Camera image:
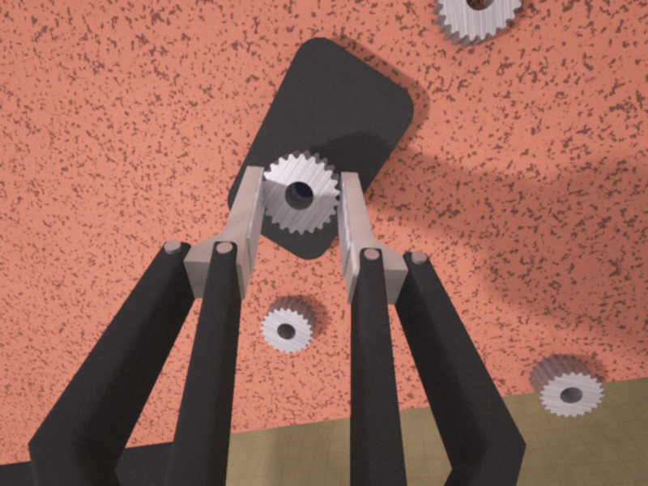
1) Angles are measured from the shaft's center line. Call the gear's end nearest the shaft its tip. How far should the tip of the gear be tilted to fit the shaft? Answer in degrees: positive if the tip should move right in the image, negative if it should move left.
+3°
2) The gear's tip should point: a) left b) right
b
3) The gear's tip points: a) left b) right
a
